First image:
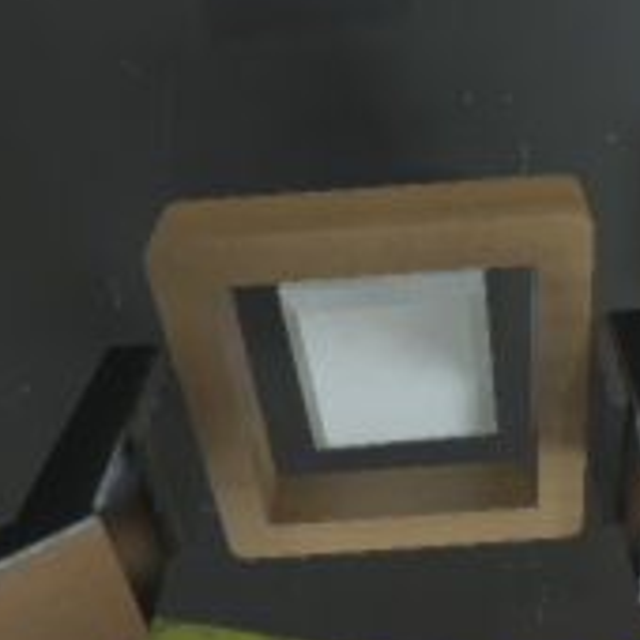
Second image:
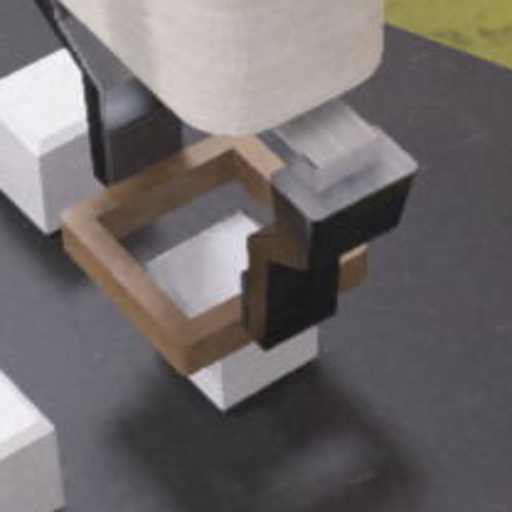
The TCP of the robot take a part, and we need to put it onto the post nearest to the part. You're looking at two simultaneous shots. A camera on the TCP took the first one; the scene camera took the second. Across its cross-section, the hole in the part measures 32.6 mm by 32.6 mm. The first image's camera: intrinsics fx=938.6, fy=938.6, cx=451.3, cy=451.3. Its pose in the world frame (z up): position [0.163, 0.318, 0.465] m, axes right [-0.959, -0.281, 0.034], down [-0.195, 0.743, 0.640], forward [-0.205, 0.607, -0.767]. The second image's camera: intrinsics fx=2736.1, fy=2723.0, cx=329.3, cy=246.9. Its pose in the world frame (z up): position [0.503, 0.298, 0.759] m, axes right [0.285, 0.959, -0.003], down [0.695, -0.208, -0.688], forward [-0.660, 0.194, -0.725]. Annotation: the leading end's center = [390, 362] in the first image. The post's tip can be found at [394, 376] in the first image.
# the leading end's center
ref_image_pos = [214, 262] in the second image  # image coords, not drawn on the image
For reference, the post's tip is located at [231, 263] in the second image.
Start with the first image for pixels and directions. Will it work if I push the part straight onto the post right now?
No. Shift the part 4 mm farther from the camera. Then push it straight on.
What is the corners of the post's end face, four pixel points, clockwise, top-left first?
[297, 315], [468, 297], [481, 432], [328, 446]
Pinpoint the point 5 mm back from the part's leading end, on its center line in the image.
[389, 387]
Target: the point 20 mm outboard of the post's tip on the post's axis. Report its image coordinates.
[391, 487]
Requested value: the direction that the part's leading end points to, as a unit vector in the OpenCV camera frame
[-0.03, -0.64, 0.77]
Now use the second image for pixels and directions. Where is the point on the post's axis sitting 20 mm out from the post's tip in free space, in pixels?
[228, 191]
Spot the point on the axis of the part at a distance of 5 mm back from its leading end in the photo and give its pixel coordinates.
[213, 244]
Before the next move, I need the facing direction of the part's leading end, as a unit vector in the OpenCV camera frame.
[0.00, 0.69, 0.73]
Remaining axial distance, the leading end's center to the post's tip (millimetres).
3 mm
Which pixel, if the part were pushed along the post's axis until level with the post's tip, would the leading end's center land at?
[214, 272]
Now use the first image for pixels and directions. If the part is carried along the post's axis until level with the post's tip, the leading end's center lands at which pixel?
[390, 349]
